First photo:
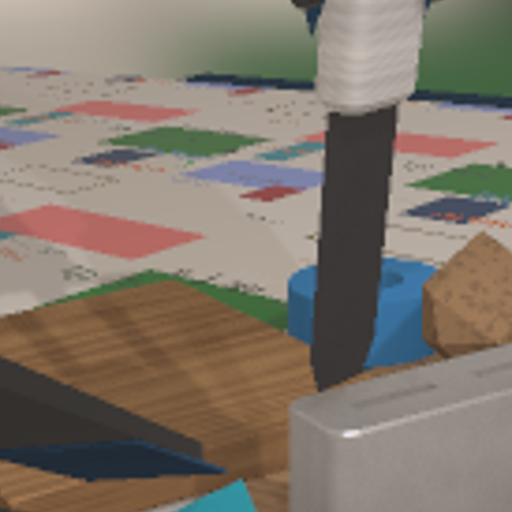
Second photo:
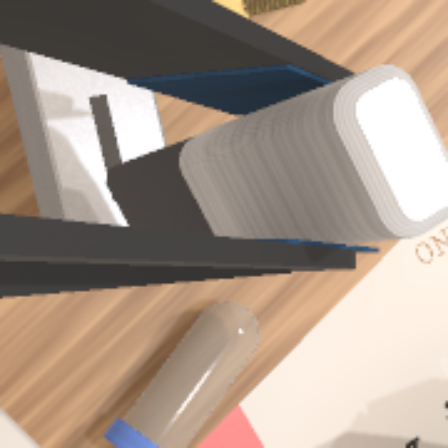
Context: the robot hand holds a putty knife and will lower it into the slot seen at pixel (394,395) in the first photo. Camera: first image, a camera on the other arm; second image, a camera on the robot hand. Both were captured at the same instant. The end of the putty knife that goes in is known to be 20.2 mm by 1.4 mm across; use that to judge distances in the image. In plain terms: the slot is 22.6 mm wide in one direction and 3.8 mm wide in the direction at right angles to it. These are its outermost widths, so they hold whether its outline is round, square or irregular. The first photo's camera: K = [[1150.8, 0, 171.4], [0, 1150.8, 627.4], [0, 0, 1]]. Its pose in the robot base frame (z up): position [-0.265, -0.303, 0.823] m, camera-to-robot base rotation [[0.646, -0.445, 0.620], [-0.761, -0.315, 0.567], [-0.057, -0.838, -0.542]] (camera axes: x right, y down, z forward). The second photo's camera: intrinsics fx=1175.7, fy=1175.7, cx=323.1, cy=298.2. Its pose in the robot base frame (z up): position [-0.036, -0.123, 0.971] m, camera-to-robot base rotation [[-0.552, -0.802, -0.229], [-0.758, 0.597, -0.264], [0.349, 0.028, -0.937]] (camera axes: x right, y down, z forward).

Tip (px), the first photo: [339, 382]
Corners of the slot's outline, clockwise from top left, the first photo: [349, 403], [428, 382], [439, 387], [358, 409]
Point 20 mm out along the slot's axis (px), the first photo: [398, 310]
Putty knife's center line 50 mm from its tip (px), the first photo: [360, 151]
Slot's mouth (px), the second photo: [109, 148]
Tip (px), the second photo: [124, 214]
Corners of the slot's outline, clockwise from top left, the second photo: [88, 97], [106, 93], [130, 198], [113, 202]
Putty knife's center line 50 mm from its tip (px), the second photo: [207, 195]
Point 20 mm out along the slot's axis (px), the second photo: [127, 138]
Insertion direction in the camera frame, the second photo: [-0.35, -0.03, 0.94]
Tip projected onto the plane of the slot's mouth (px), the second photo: [118, 215]
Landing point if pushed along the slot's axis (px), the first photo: [339, 407]

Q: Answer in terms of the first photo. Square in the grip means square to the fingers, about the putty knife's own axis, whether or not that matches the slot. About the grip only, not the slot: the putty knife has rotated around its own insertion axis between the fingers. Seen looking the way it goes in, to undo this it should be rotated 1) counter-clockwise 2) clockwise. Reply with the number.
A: 2

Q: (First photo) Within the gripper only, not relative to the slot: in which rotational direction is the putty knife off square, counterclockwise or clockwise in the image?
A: Counterclockwise

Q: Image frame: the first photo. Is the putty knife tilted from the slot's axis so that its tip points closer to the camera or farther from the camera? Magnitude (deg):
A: Farther, 5°

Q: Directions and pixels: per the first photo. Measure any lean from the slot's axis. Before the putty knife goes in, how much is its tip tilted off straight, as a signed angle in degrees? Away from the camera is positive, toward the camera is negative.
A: +5°

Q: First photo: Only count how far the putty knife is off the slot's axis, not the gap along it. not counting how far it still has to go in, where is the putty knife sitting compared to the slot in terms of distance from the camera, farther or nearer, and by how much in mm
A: nearer, 7.2 mm

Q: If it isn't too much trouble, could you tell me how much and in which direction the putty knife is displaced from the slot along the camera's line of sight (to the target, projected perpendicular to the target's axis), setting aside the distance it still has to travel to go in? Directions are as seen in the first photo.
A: 7.2 mm toward the camera

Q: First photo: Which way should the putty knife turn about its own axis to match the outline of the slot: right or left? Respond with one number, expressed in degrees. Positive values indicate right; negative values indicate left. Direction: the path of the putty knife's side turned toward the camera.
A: -16

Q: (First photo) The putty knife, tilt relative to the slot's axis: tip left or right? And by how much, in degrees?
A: Left, 4°

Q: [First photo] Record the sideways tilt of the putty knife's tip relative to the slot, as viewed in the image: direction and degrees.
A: Left, 4°
